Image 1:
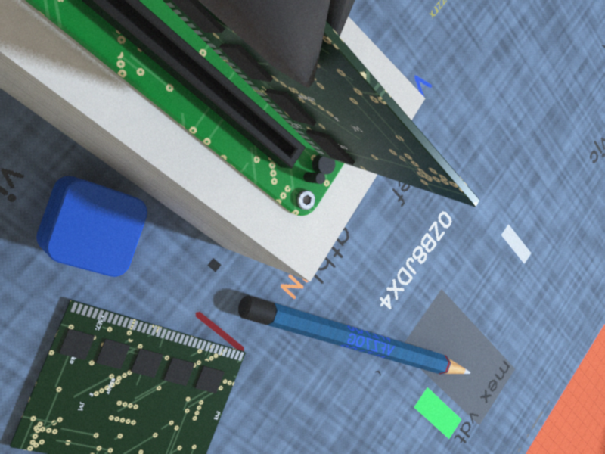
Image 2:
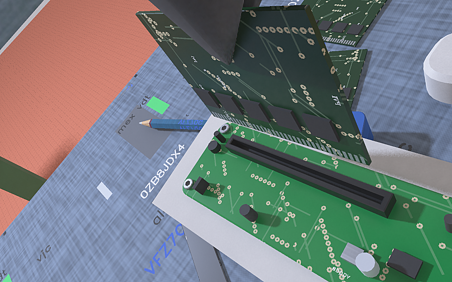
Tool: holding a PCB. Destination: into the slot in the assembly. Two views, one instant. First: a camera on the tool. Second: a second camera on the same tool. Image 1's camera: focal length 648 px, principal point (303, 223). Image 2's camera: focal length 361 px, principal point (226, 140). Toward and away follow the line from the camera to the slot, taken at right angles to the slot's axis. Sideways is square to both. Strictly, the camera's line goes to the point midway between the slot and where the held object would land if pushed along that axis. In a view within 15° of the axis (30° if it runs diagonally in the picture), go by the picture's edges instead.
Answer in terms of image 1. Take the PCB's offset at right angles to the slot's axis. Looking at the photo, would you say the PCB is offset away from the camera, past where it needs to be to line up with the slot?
No
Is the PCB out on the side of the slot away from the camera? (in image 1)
No
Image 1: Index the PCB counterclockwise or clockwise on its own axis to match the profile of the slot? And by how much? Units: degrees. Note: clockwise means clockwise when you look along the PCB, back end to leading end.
counterclockwise, 1°
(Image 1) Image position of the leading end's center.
(217, 49)
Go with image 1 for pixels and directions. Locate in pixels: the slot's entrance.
(189, 63)
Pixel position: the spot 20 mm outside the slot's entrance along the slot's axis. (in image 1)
(219, 55)
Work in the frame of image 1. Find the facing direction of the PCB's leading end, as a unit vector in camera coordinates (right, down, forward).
[-0.48, -0.26, 0.84]
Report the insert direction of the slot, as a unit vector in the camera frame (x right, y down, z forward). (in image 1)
[-0.49, -0.12, 0.86]
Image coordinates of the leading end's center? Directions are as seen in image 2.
(277, 134)
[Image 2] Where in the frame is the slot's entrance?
(294, 165)
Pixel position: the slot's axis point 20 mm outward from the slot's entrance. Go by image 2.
(276, 142)
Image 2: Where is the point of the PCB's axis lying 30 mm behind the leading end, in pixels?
(240, 77)
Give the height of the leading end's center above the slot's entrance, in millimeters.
25 mm
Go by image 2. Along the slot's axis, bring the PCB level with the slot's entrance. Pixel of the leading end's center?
(300, 165)
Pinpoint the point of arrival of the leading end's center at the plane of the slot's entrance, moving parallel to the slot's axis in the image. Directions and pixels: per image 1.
(180, 60)
